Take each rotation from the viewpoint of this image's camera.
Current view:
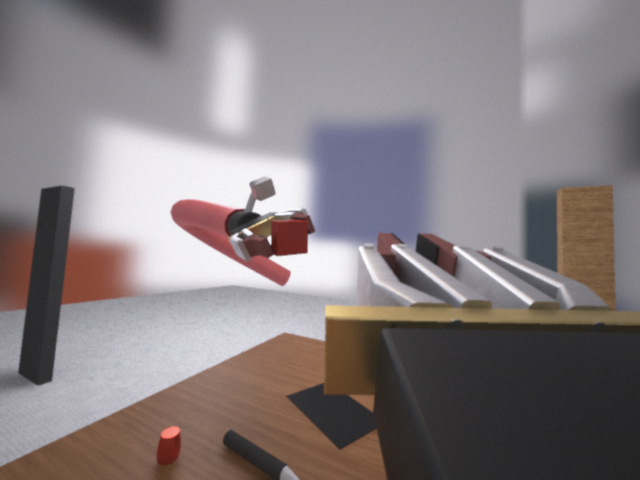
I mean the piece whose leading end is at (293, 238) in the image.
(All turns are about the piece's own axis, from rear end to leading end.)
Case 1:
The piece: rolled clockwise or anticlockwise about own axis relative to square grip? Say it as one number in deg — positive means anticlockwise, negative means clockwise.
-24
